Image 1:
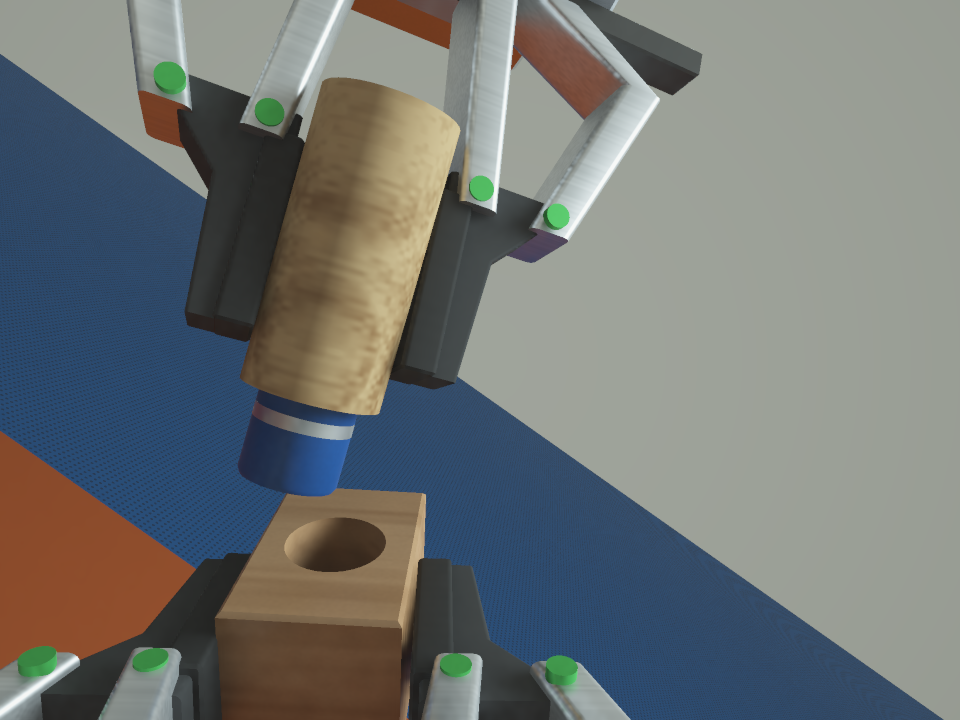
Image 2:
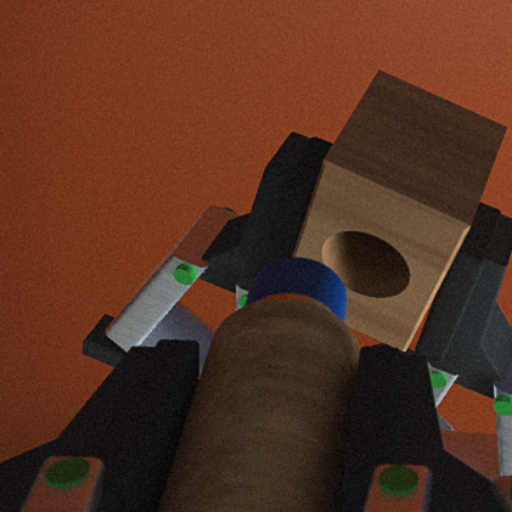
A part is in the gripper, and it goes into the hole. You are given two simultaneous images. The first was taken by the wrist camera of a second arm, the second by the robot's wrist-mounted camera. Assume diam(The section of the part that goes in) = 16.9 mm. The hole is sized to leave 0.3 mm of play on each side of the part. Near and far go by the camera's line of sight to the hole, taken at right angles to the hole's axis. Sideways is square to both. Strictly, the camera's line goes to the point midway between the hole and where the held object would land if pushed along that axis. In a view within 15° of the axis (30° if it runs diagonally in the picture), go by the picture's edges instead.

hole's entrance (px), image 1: (335, 543)
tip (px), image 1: (286, 479)
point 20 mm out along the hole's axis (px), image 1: (335, 437)
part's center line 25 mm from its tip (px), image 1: (326, 338)
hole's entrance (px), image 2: (365, 265)
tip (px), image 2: (298, 294)
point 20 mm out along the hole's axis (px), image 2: (323, 352)
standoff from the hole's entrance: 11.7 mm
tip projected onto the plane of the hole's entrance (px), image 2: (325, 246)
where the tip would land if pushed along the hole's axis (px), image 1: (288, 539)
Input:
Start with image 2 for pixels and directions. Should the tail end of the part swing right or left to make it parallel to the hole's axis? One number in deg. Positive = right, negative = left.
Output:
-12
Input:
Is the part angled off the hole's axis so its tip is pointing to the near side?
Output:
no
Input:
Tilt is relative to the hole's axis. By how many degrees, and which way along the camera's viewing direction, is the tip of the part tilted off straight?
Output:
16° away from the camera
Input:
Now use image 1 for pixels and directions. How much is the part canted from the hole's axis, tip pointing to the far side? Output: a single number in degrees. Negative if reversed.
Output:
-12
